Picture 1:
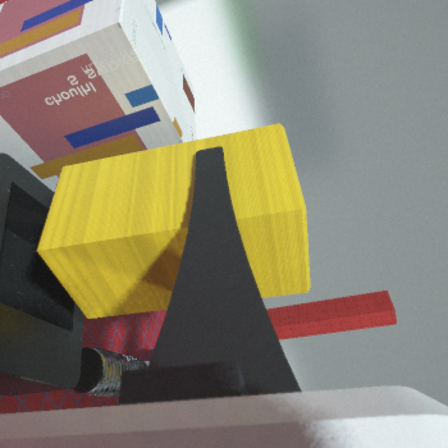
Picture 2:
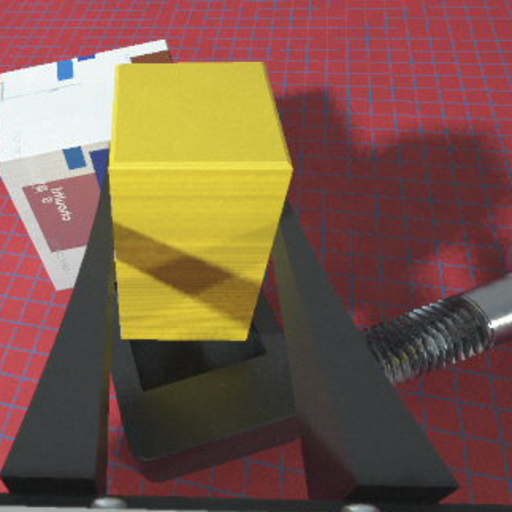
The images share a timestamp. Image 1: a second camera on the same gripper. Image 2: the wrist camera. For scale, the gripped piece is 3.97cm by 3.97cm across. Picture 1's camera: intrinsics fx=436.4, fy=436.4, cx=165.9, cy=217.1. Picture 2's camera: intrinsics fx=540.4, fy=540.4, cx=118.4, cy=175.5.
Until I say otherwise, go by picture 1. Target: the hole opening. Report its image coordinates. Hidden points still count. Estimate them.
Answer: (43, 259)

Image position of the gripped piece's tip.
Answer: (72, 243)

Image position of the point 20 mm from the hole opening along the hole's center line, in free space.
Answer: (90, 248)

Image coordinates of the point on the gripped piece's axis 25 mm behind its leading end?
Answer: (137, 232)

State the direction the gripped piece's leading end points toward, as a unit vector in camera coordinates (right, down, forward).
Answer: [-0.97, 0.16, 0.21]

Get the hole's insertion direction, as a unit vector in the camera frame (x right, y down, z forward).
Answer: [-0.92, 0.22, 0.31]

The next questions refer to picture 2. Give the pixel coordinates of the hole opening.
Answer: (185, 315)

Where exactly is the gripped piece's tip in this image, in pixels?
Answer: (180, 288)

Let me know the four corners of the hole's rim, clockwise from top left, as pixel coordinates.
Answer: (113, 282), (221, 250), (268, 353), (142, 392)

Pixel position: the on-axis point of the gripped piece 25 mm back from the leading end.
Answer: (183, 244)

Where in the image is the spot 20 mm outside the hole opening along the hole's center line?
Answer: (180, 286)

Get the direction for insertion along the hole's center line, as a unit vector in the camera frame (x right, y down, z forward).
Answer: [0.17, 0.67, 0.73]

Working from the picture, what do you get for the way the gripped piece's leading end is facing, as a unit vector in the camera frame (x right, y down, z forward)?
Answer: [0.04, 0.69, 0.72]

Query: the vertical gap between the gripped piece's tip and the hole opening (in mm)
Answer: 11.9 mm

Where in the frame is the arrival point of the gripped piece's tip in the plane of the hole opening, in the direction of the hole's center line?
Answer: (182, 305)

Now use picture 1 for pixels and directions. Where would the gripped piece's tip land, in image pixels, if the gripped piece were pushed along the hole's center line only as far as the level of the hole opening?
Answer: (45, 249)

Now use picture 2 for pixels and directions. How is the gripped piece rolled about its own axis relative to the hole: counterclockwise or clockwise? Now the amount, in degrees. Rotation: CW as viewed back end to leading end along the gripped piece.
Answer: clockwise, 15°

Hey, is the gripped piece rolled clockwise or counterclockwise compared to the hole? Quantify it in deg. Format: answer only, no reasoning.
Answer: clockwise, 15°

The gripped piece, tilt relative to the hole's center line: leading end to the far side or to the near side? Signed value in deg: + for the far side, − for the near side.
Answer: -1

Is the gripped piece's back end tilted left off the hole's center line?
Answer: no

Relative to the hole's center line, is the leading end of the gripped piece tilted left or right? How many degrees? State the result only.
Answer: left, 7°

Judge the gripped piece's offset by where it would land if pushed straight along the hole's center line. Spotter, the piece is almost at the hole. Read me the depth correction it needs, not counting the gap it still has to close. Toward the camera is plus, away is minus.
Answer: +4.3 mm

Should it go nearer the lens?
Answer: Yes
